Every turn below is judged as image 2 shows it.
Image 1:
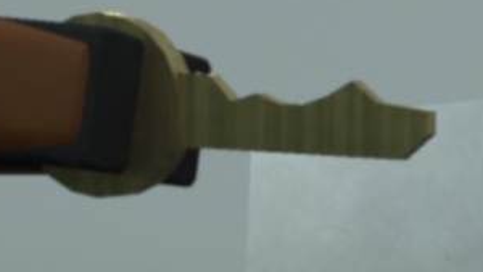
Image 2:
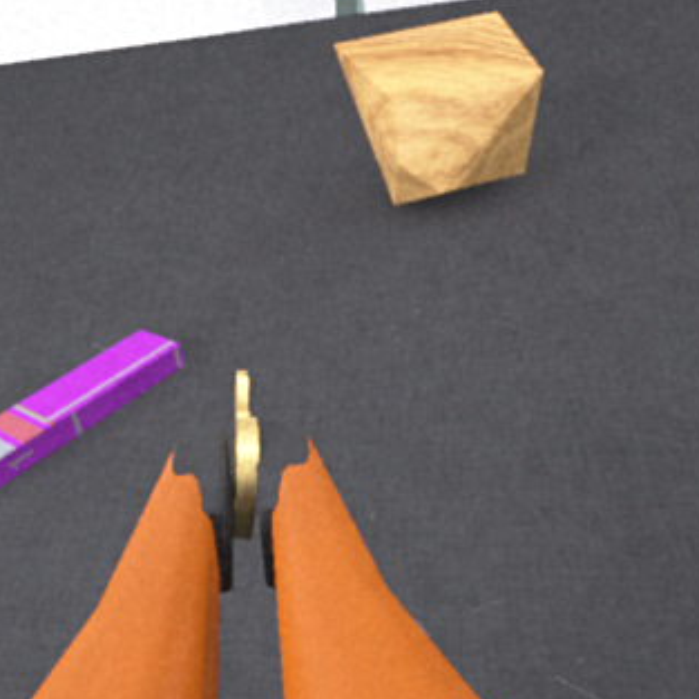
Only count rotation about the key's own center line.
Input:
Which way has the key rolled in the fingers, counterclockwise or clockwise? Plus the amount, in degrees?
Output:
clockwise, 8.6°
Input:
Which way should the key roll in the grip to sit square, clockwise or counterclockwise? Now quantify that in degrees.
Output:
counterclockwise, 8.6°
